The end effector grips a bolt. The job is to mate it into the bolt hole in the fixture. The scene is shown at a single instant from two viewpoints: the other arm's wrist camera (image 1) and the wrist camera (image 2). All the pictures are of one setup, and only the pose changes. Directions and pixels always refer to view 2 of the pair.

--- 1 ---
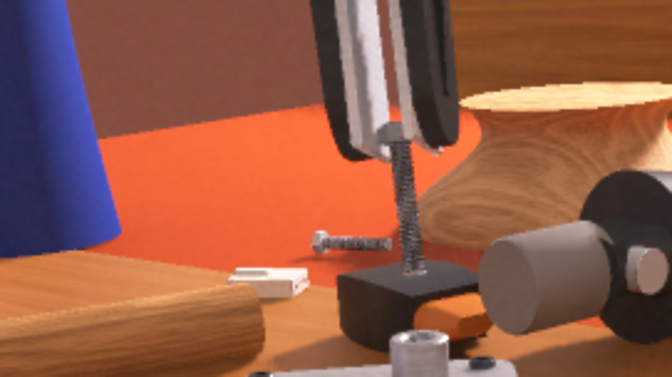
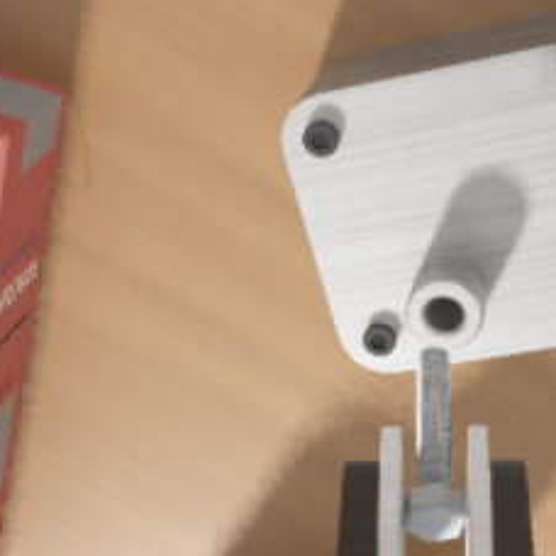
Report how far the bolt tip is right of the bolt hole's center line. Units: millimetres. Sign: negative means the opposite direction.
0.1
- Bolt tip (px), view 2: [433, 356]

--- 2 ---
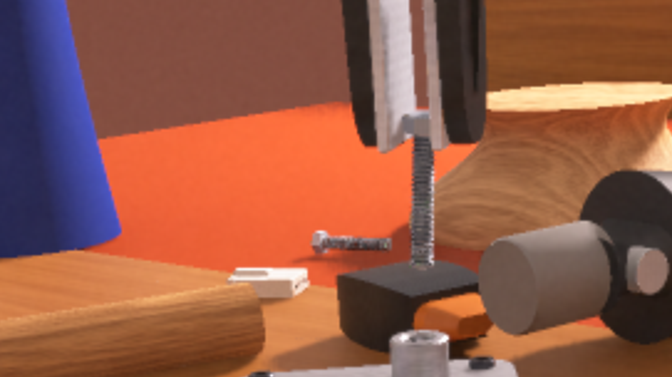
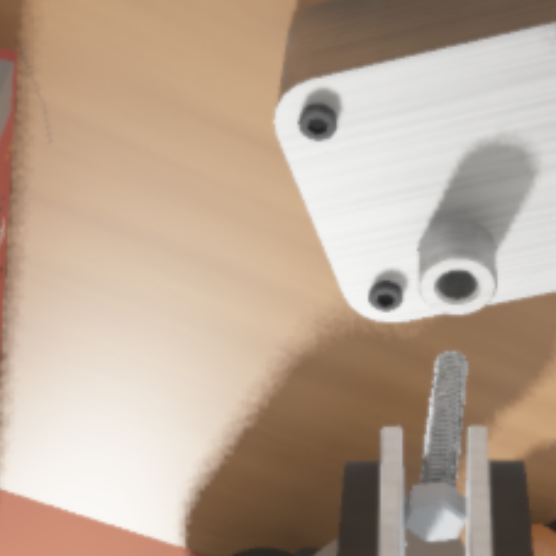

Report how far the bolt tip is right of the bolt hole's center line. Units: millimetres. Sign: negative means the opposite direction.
-0.9
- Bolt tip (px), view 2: [451, 362]
